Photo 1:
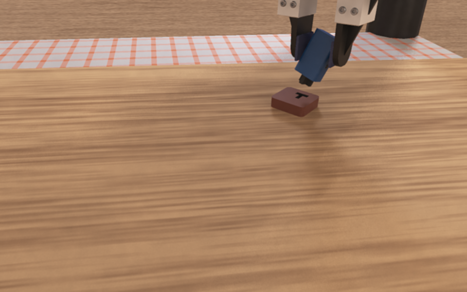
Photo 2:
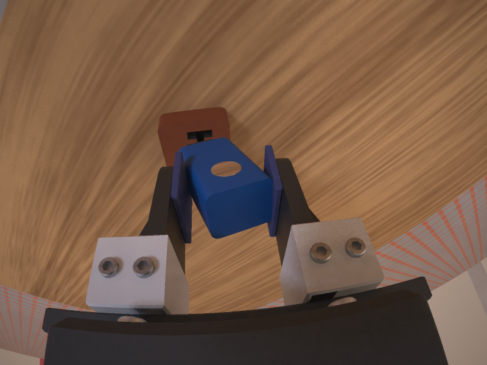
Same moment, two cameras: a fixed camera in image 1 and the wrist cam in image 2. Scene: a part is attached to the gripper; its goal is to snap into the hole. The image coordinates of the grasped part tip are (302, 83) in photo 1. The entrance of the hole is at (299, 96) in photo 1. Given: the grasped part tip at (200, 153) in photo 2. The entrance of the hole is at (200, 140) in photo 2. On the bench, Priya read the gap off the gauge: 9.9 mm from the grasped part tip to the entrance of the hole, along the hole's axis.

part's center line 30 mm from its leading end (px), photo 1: (323, 47)
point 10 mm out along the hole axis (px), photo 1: (301, 84)
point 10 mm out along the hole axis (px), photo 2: (201, 157)
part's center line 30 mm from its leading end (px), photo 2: (229, 191)
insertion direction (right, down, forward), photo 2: [-0.15, -0.75, 0.65]
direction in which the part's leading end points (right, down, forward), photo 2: [-0.40, -0.46, 0.79]
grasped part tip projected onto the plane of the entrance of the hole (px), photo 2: (199, 137)
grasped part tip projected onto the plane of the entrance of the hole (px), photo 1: (301, 95)

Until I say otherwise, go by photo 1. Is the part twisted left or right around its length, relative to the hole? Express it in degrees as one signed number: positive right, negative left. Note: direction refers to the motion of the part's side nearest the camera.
-1

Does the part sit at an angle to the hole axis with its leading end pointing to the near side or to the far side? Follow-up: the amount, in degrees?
near side, 9 deg

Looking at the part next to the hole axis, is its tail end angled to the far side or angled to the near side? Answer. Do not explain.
far side

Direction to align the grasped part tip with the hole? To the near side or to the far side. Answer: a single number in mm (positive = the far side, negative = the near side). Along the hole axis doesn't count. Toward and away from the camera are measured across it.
-2

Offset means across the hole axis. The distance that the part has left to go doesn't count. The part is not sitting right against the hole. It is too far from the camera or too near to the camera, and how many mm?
Too far from the camera, by 2 mm.

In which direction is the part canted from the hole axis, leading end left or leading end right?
left

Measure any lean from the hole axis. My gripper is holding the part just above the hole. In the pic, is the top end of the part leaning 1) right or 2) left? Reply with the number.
1

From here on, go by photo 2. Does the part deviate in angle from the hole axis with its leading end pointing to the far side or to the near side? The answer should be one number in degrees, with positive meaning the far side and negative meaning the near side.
+19
